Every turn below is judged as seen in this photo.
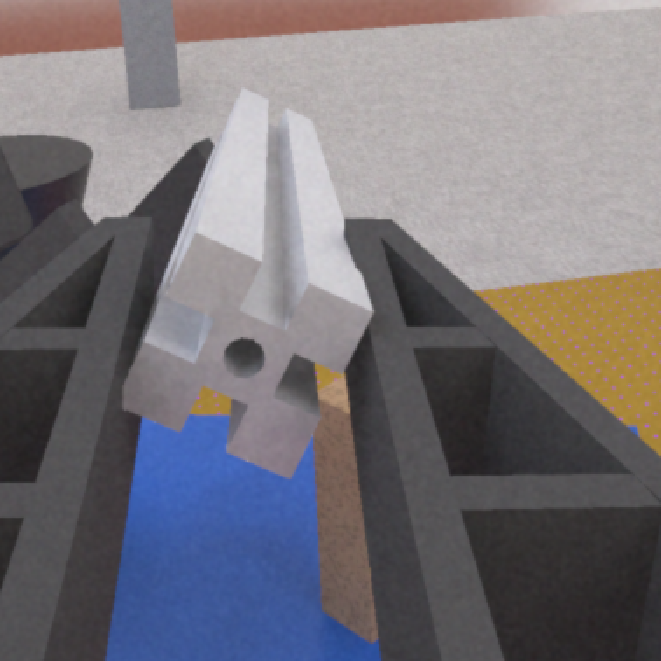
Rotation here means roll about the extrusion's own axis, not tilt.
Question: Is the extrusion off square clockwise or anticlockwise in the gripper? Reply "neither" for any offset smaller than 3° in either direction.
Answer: Clockwise
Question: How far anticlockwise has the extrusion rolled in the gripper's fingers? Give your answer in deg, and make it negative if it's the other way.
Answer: -24
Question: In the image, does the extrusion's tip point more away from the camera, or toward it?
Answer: Away
